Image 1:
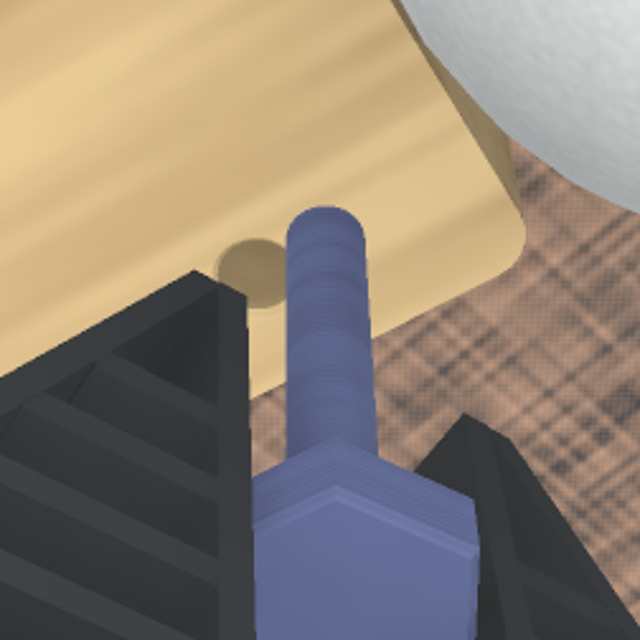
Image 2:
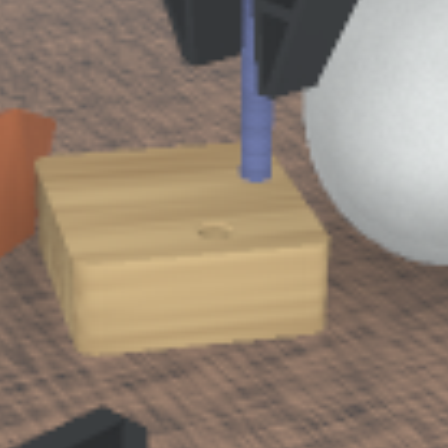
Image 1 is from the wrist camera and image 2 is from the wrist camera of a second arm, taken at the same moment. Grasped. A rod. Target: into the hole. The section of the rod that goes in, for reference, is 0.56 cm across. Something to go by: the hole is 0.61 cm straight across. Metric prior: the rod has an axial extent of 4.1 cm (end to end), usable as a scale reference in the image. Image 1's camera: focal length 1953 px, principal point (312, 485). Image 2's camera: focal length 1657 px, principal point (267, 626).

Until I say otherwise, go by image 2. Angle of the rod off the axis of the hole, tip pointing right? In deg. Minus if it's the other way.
0
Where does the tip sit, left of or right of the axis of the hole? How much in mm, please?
7 mm right
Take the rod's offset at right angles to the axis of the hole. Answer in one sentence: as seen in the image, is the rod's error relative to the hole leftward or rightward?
Its error is rightward.
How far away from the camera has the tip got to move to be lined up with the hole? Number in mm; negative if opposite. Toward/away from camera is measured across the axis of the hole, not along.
-6
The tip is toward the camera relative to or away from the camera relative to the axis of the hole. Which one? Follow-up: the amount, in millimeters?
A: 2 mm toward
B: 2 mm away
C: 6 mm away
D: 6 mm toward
C
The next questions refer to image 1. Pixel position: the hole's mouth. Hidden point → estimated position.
(257, 277)
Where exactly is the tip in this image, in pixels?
(325, 240)
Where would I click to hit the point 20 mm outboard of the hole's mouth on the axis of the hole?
(254, 430)
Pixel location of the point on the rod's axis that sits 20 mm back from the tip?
(330, 402)
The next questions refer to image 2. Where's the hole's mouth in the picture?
(215, 231)
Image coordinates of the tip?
(255, 175)
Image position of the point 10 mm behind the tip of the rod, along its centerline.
(256, 120)
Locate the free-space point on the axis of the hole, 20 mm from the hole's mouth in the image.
(216, 121)
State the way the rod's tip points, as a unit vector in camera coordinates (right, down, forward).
[-0.03, 0.80, 0.60]
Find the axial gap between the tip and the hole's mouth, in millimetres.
8
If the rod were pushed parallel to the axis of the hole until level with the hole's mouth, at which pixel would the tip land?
(254, 218)
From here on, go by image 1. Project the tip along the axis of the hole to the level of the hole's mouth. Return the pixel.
(323, 186)
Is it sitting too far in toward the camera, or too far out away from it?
Too far in toward the camera
